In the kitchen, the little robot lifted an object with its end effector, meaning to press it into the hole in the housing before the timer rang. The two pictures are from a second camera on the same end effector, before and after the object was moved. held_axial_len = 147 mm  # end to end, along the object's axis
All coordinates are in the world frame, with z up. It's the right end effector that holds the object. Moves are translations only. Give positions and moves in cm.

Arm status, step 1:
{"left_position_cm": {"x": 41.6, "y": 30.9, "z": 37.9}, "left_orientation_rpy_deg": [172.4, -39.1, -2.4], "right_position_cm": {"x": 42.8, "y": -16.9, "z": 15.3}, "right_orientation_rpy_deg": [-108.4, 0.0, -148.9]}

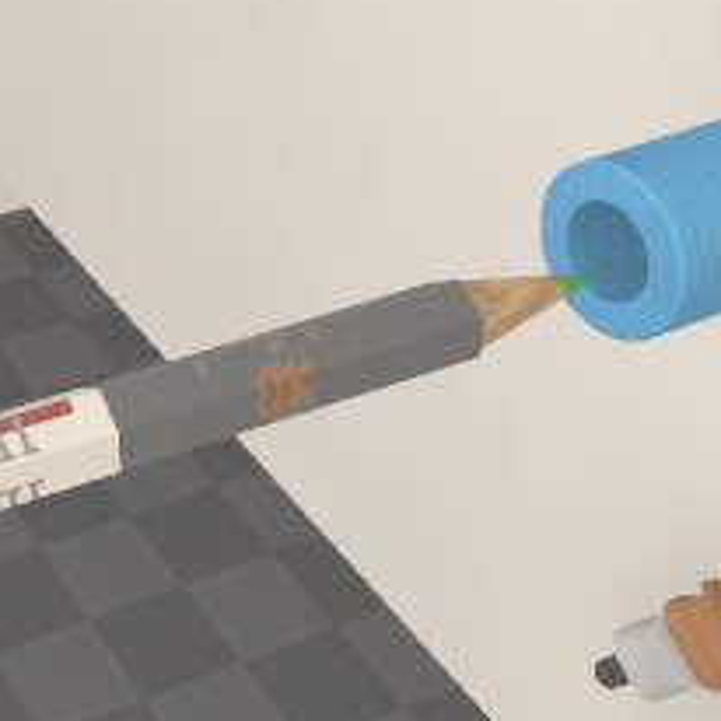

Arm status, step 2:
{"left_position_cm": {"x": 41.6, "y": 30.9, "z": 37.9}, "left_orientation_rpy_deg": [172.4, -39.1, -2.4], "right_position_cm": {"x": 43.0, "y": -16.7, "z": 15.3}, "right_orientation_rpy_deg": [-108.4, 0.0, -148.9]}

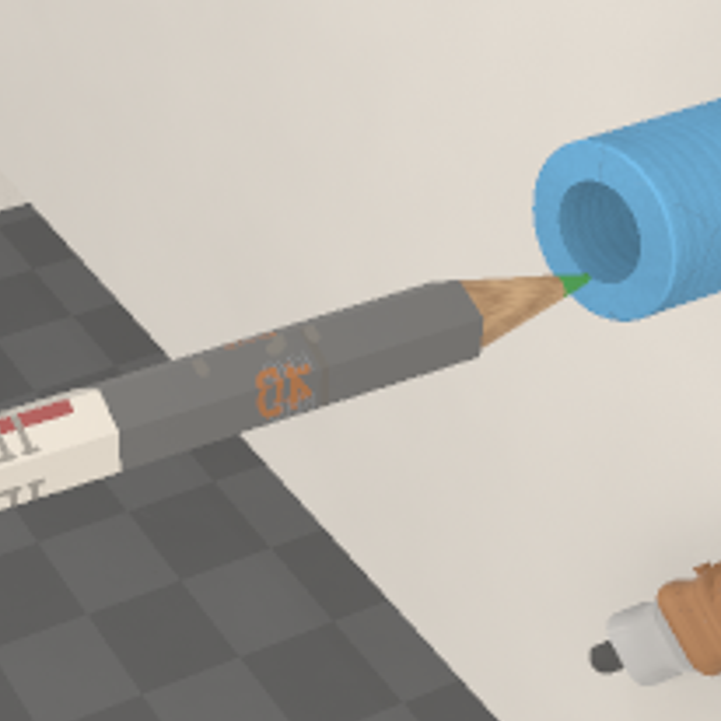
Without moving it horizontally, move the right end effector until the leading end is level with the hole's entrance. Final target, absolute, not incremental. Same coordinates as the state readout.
{"x": 43.0, "y": -16.7, "z": 15.0}

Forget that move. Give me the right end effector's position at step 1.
{"x": 42.8, "y": -16.9, "z": 15.3}
